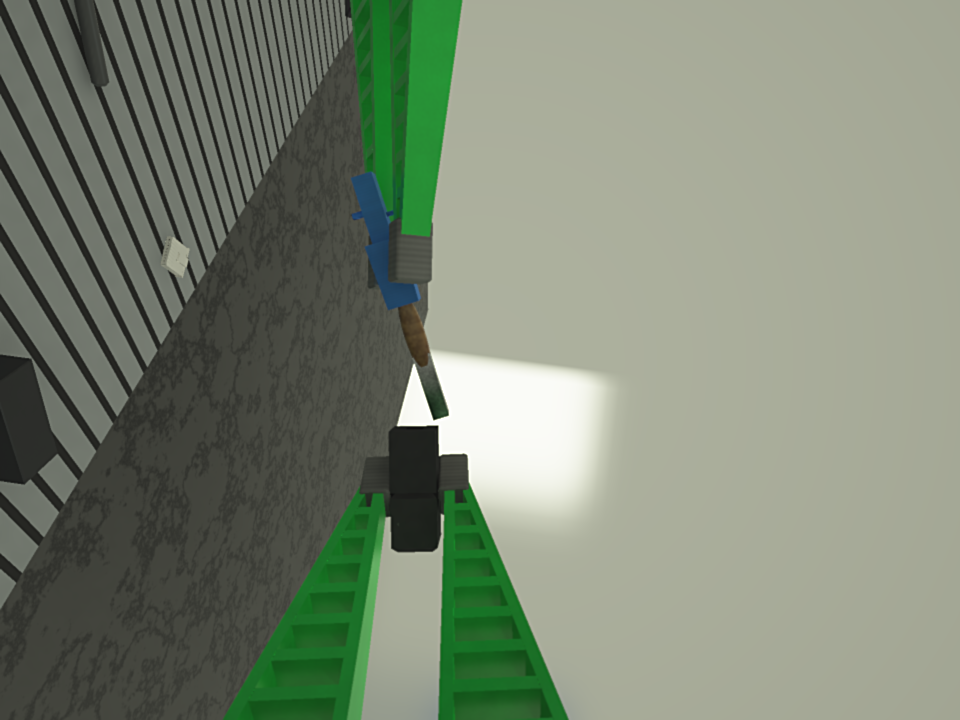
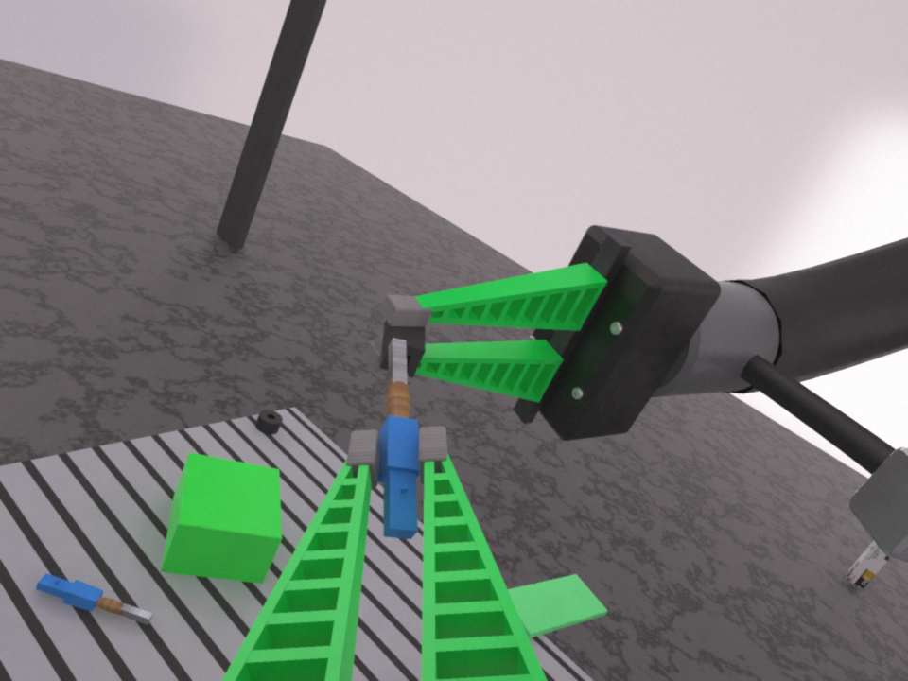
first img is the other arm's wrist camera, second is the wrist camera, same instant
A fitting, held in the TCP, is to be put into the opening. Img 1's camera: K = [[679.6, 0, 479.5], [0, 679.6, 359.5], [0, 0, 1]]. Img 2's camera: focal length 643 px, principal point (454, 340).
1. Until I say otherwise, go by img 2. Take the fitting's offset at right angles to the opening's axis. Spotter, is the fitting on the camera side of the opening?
Yes

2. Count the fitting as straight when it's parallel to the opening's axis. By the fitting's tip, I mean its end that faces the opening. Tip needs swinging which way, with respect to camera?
Away from the camera.

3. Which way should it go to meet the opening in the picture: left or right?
Right

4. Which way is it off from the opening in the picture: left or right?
Left

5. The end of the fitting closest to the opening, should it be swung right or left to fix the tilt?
It should be swung right.

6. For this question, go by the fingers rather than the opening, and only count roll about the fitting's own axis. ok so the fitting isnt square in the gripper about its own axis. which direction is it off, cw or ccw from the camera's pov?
cw

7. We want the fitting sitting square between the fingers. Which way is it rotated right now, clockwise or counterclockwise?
Right now it's rotated clockwise, by 24°.
